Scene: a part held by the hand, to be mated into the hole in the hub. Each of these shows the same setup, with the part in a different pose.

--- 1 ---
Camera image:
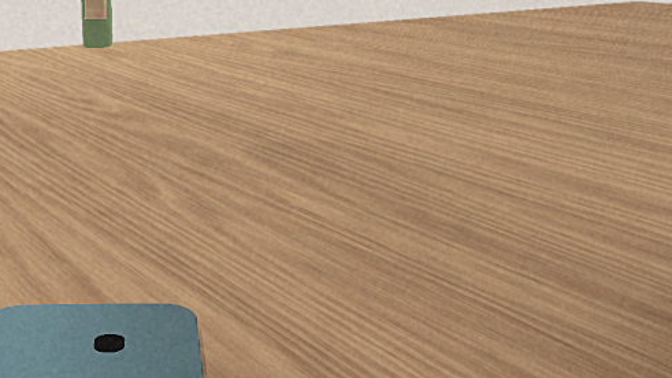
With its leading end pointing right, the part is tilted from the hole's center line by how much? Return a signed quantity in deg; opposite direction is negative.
0

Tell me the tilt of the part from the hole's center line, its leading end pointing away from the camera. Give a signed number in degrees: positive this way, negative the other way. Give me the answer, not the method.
0
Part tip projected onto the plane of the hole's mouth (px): (107, 343)
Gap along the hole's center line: 60.3 mm

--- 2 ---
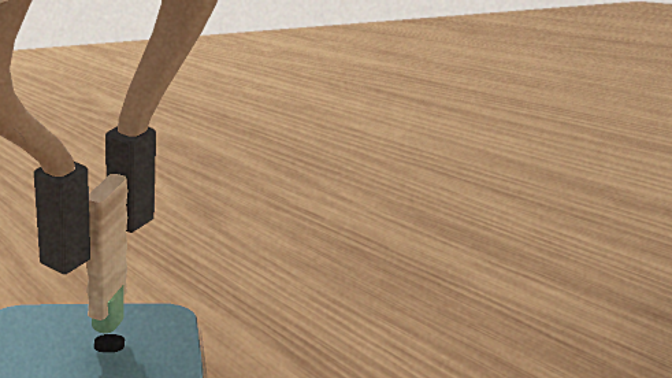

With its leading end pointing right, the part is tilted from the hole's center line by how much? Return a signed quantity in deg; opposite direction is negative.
-1

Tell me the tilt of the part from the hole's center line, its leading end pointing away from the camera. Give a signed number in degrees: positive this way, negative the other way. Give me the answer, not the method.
14
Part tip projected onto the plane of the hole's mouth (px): (108, 337)
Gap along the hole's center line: 3.6 mm

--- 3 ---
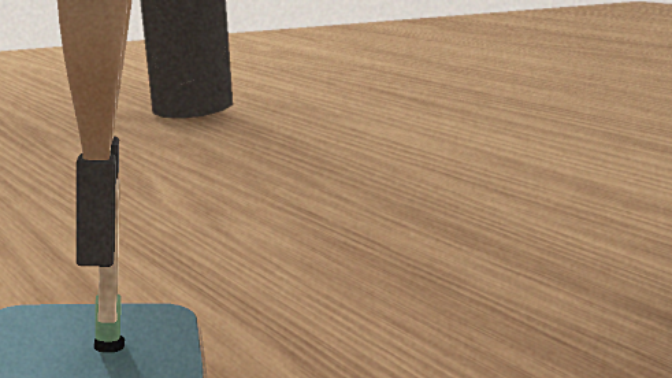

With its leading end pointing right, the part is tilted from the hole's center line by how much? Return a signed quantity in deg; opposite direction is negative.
-3

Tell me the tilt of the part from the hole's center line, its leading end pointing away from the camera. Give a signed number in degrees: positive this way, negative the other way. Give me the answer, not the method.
-3
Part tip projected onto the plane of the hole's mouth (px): (107, 337)
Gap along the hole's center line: 0.7 mm
